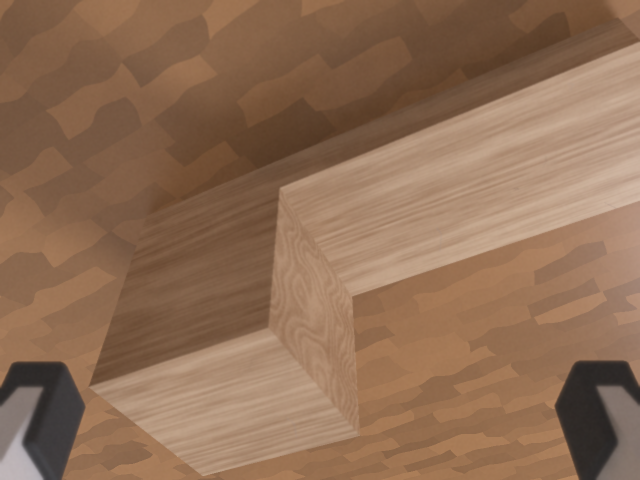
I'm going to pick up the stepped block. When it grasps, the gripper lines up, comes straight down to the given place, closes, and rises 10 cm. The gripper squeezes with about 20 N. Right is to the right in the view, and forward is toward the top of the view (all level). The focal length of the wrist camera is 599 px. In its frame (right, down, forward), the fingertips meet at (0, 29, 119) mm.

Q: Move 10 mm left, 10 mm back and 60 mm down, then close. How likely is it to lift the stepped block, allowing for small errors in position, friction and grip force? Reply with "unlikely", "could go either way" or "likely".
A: unlikely

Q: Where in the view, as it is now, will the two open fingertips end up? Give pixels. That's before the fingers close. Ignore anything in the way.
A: (114, 225) and (452, 225)

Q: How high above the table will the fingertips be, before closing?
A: 34 mm
